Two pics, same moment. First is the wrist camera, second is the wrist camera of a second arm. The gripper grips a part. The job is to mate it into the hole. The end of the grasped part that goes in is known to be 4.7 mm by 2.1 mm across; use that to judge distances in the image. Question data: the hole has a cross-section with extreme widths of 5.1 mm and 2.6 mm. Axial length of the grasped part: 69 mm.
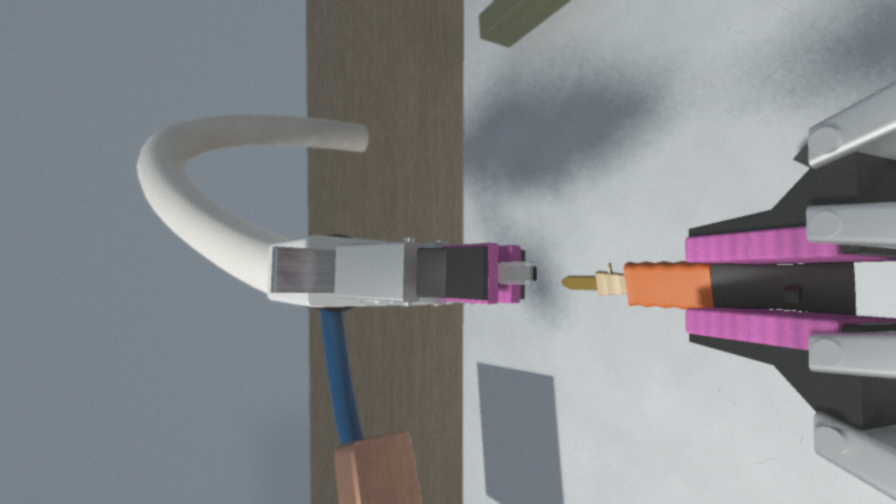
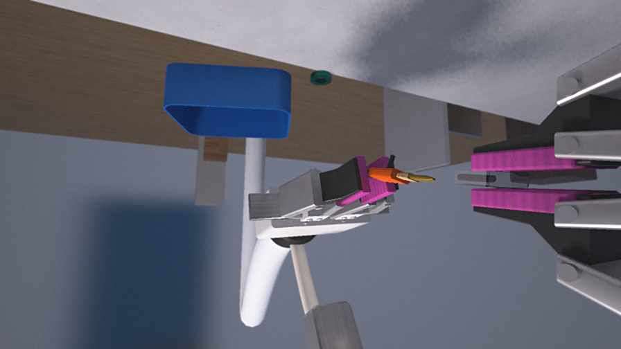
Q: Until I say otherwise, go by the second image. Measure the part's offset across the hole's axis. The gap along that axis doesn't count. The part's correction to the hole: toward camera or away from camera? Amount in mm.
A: Away from camera, 3 mm.

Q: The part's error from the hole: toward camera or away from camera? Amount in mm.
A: Toward camera, 3 mm.

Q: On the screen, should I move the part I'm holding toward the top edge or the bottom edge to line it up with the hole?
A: top
